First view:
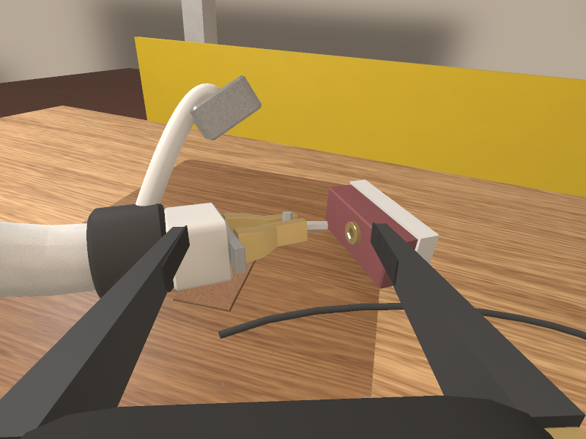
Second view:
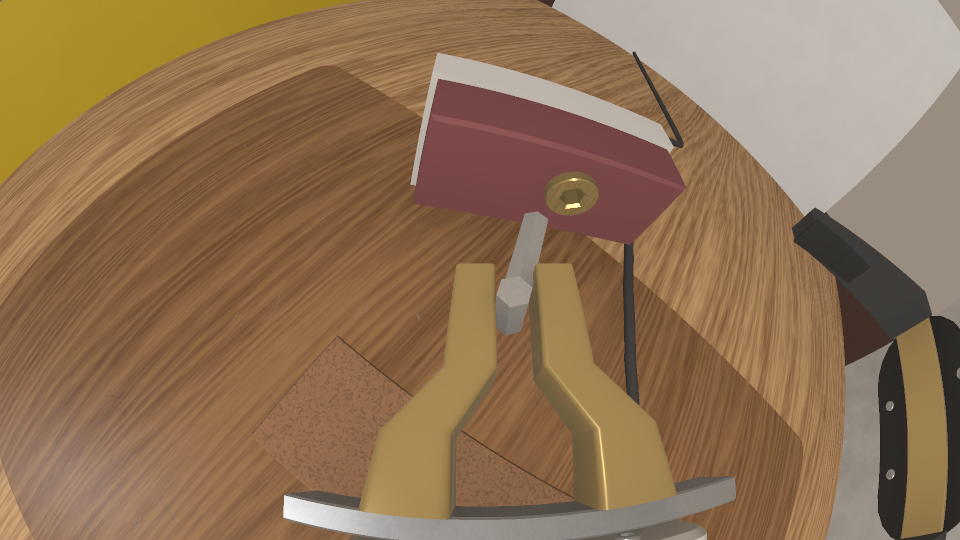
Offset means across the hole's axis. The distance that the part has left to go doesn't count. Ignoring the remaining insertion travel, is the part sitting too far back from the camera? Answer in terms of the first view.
Yes.
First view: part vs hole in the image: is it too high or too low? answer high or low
high
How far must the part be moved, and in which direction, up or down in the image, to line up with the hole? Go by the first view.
8.7 mm down
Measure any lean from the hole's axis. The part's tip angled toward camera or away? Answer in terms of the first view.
toward
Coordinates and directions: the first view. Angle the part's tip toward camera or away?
away
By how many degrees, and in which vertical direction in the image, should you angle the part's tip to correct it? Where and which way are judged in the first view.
8° up
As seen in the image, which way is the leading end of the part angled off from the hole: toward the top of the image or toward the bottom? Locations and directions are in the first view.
bottom
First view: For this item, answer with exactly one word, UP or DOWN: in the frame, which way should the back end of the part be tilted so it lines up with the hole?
DOWN
